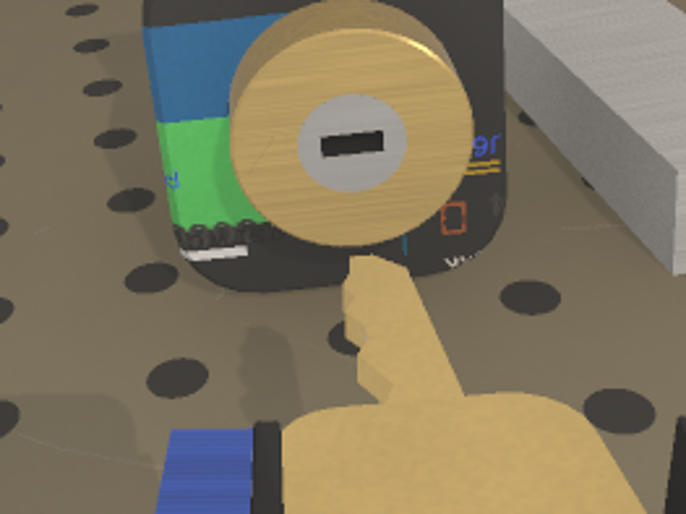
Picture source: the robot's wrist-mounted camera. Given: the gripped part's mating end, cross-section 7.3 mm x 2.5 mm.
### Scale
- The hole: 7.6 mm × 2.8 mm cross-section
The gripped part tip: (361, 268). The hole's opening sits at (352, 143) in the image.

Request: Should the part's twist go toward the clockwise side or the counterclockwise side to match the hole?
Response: counterclockwise
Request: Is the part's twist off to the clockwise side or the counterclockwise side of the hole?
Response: clockwise
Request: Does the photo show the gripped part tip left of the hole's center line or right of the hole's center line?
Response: Left
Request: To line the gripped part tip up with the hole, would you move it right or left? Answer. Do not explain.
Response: Right
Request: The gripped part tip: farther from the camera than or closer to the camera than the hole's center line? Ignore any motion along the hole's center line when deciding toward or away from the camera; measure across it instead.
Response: Closer
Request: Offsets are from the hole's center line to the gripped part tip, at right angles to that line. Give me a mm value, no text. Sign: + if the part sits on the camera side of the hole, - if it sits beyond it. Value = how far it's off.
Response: 5
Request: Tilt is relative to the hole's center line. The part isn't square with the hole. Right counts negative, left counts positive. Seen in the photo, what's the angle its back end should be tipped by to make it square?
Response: 5°
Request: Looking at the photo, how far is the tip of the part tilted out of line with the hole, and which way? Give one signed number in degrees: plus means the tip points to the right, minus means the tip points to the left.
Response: -5°
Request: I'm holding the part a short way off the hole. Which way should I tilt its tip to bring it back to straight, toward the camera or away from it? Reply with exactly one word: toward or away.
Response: toward
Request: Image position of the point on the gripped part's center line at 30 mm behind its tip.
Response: (437, 471)
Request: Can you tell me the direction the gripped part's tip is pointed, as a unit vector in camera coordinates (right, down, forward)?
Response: [-0.09, -0.33, 0.94]
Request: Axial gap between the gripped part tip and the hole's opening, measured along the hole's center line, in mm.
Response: 34 mm
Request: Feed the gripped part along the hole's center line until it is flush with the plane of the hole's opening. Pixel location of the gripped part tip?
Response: (330, 112)
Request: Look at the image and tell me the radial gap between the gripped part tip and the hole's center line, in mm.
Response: 5 mm
